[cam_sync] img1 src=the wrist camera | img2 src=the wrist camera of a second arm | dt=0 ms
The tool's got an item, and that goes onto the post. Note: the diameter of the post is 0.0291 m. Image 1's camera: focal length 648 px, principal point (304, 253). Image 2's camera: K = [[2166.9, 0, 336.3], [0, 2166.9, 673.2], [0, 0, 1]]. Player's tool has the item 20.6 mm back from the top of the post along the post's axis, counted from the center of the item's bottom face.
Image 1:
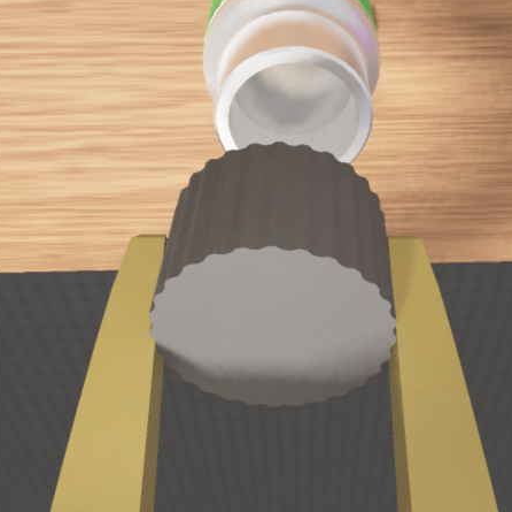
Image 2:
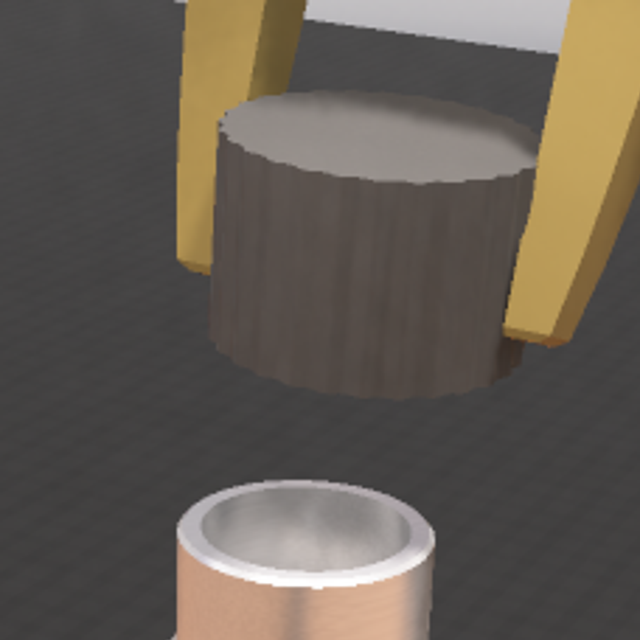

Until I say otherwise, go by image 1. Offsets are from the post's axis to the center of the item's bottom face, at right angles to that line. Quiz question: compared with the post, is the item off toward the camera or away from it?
Away from it

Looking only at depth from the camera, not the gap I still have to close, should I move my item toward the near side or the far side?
Toward the near side.

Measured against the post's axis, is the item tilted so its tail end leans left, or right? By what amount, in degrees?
2 degrees left

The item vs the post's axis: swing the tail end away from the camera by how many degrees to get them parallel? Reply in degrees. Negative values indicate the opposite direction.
1
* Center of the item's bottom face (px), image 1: (279, 229)
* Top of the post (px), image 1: (293, 122)
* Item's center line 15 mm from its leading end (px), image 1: (275, 295)
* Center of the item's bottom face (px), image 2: (366, 338)
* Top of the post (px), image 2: (306, 527)
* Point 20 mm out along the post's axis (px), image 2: (312, 358)
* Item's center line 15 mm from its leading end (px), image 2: (377, 206)
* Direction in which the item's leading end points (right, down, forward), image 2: [-0.07, 0.87, 0.49]
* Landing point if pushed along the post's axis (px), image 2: (357, 510)
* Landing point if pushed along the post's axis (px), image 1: (279, 156)

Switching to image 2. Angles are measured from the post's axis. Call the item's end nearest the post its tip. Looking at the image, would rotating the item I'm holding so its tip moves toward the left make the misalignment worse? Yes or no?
Yes

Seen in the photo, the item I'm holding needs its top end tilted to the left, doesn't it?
Yes
